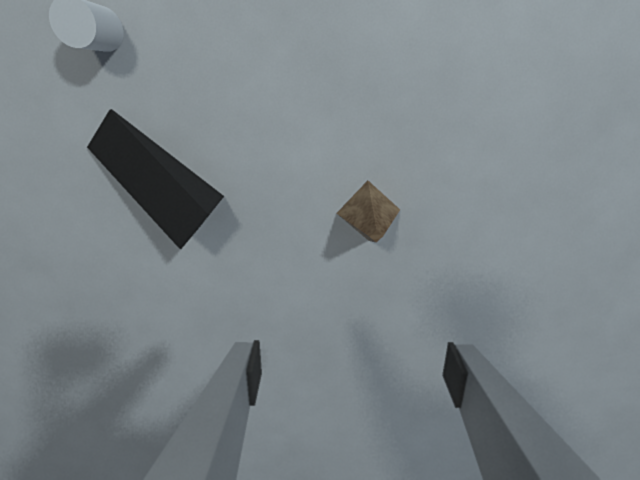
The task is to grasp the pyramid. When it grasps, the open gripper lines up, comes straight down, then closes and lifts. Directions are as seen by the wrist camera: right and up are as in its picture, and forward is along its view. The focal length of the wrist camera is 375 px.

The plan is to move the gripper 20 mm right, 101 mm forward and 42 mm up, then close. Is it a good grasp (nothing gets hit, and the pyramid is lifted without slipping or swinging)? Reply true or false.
true
